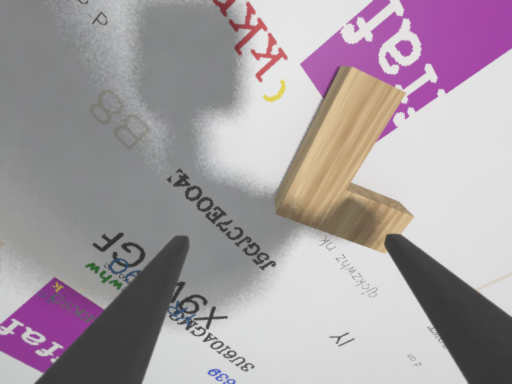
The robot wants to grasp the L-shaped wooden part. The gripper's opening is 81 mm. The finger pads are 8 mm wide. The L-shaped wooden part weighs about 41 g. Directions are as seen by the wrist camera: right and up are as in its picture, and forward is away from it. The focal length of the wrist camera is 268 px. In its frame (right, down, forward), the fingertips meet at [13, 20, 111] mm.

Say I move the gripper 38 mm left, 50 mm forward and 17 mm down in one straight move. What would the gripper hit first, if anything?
Nothing

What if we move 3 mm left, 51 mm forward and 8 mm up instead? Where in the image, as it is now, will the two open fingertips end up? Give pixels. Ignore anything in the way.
[204, 213] and [338, 212]

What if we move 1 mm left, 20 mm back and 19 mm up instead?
[170, 195] and [408, 193]

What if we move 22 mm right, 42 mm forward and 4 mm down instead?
[244, 235] and [386, 234]
